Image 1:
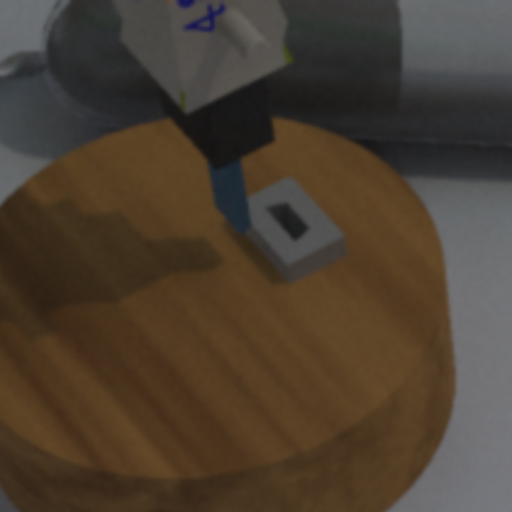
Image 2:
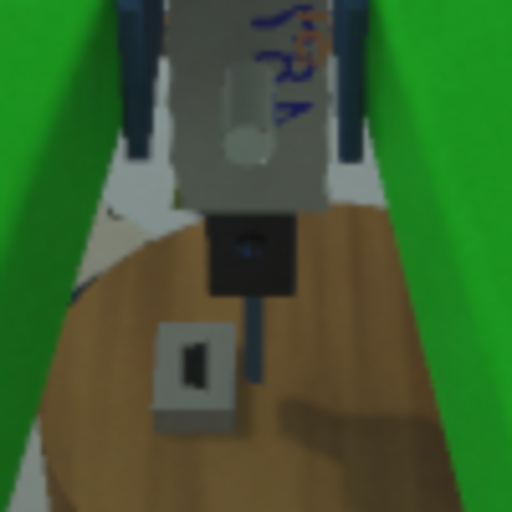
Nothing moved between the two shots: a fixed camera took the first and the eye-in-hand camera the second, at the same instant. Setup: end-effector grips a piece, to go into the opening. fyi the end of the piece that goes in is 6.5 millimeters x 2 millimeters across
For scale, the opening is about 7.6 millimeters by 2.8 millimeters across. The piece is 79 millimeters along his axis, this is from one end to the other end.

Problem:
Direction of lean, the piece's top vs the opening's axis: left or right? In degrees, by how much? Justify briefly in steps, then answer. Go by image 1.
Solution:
Tip at [234, 218]
30 mm back along its center line: [204, 39]
If it were straight, that would be at [204, 39]
The difference has a component of 0.0 px right
At about 8.39 px/mm, that's 0.0 / 8.39 = 0.0 mm
Its top leans asin(0.0 / 30) = 0° that way
Answer: 0 deg

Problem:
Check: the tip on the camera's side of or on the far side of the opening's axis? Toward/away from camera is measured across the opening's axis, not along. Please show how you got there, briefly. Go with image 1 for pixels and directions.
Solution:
Image 1: tip at [234, 218], opening at [289, 220]
Image 2: tip at [253, 364], opening at [194, 365]
Let g be the gap along the axis, d the offset away from image 1's camera, and s the offset to the right in image 1
s ≈ -6.8 mm
In image 1 it looks 1.2 mm out along the axis: 0.71 g + 0.7 d + 0.01 s = 1.2
In image 2 it looks -0.2 mm out along the axis: 0.71 g - 0.62 d + 0.33 s = -0.2
Solving: g = 2.4 mm, d = -0.6 mm
Answer: Camera's side

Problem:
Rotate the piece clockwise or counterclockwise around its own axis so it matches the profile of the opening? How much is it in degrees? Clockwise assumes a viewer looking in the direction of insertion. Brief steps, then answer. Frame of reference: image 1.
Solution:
Across its tip, its midline runs from [228, 221] to [241, 215]
Matched to the opening, that would run from [228, 221] to [241, 215]
So it's rolled about 0°
Answer: 0 deg

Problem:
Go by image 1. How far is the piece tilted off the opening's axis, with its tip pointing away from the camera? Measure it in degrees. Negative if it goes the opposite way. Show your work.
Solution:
If it were straight, the piece would be seen about 45° from end-on
It's seen about 45° from end-on
Its top leans 45 - 45 = 0°
Answer: 0

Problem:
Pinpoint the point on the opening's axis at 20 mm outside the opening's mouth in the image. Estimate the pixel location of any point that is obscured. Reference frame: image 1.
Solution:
[271, 104]

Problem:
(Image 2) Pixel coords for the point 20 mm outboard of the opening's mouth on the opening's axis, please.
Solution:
[189, 226]

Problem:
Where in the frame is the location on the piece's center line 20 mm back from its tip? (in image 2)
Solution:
[252, 223]

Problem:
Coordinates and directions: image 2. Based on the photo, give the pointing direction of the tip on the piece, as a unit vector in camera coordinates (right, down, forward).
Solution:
[0.00, 0.86, 0.52]

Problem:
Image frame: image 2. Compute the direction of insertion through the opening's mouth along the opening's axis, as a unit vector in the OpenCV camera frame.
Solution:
[0.00, 0.86, 0.52]

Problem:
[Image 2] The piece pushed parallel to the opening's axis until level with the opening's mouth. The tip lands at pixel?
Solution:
[254, 380]

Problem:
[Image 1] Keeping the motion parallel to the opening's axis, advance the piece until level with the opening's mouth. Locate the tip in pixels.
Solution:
[237, 231]

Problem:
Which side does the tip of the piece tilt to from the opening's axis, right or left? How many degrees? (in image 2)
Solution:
0 deg
